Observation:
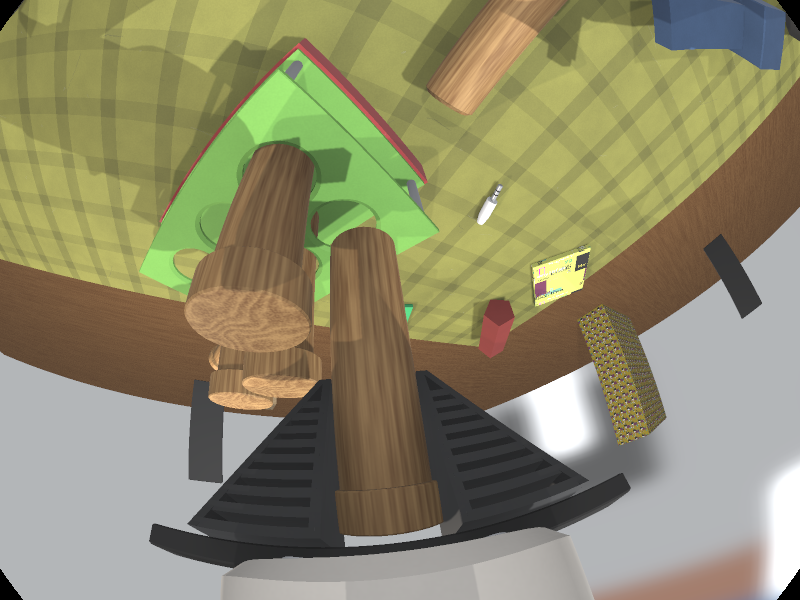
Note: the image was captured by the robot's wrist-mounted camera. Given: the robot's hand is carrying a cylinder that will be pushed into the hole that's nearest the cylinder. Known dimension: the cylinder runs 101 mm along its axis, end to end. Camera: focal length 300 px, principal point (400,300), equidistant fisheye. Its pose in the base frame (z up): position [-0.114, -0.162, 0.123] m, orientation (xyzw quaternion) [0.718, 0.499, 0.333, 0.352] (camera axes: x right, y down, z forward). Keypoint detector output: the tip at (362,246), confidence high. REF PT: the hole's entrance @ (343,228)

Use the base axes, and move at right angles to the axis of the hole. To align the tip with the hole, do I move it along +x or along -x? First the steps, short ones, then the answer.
Move right ≈ -7.8 mm, along [0.37, 0.93, 0.00]
Move to the far side ≈ 1.2 mm, along [0.93, -0.37, 0.00]
x: -7.8 × 0.37 + 1.2 × 0.93 = -1.8 mm
=> -x
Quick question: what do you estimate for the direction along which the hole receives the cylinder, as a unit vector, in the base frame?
[0.00, 0.00, -1.00]
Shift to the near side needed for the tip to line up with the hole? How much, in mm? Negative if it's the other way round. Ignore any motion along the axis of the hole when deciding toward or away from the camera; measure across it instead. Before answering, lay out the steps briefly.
Tip at (362,246), hole at (343,228)
Gap along the axis ≈ 12.6 mm
Pushed straight in, it lands at (361,225)
Its miss has a component of 1.9 px to the near side
Scale that way ≈ 1.64 px/mm
Offset = 1.9 / 1.64 = 1.2 mm
=> -1.2
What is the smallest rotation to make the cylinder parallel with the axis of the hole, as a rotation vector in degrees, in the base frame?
[0, 0, 0]
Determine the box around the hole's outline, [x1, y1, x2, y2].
[310, 202, 376, 250]
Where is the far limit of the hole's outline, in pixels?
(345,250)
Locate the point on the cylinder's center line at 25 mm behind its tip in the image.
(366,297)
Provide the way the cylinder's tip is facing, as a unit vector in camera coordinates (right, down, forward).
[-0.13, -0.84, 0.53]
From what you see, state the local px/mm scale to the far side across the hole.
1.6
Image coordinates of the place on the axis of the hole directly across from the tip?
(343,249)
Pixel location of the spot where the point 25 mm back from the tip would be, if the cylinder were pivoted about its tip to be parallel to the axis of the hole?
(366,297)
